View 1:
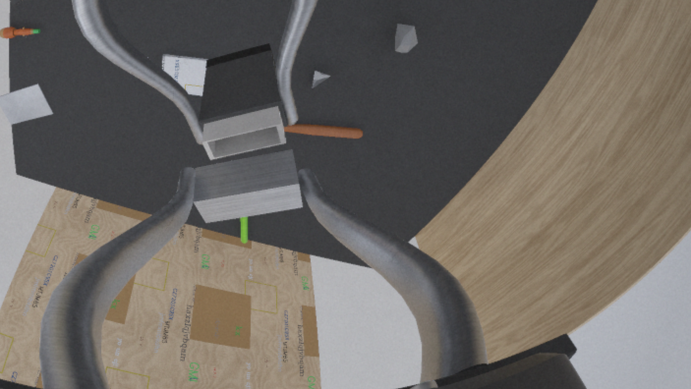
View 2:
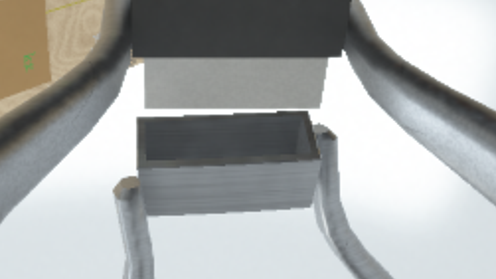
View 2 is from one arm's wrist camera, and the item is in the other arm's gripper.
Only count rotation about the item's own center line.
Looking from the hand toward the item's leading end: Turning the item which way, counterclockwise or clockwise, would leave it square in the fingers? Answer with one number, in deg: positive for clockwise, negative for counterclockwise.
+17
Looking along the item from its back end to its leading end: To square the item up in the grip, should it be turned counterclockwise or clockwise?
Clockwise
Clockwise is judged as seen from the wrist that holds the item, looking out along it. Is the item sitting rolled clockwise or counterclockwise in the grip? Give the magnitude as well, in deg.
17 degrees counterclockwise
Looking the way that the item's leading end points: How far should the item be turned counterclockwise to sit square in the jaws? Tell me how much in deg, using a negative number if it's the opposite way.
-17
